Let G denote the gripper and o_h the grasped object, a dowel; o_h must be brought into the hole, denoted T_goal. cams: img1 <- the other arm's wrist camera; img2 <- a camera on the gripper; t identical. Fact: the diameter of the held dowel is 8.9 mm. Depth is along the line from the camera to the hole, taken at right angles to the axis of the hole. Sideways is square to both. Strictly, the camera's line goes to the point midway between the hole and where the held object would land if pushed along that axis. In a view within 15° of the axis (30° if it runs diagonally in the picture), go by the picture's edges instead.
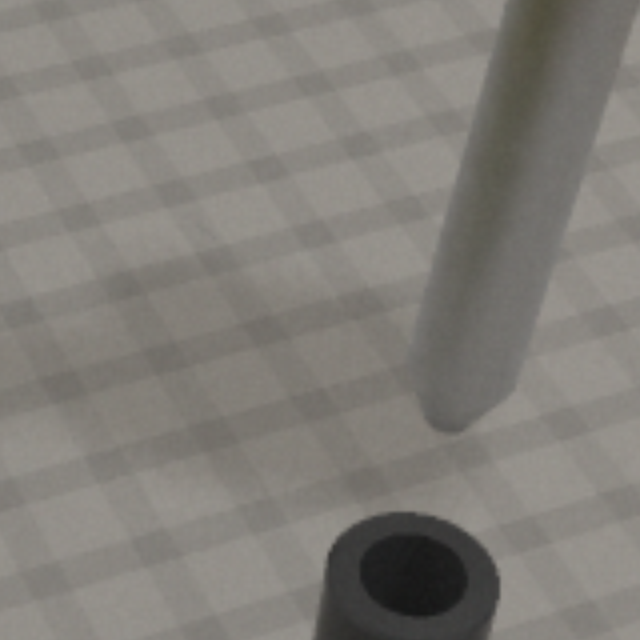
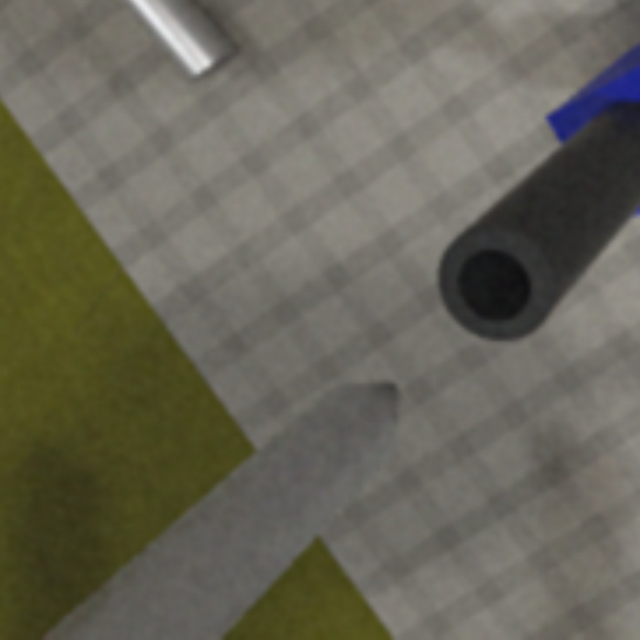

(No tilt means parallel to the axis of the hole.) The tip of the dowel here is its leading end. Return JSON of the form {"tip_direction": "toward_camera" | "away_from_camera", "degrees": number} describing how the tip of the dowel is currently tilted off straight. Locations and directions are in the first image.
{"tip_direction": "toward_camera", "degrees": 6}
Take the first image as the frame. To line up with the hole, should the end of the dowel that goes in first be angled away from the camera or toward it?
away
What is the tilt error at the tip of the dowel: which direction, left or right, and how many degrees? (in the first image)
Left, 4°
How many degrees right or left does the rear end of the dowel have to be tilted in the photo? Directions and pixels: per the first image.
4° left.
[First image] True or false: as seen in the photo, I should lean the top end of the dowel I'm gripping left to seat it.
True
